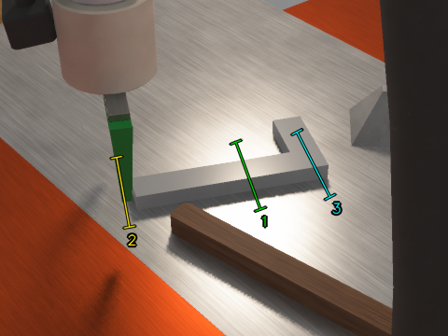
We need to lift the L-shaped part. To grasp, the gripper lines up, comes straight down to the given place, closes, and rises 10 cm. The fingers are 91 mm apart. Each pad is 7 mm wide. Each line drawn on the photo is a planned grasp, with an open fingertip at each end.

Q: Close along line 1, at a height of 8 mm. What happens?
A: It's held firmly, and lifts cleanly.
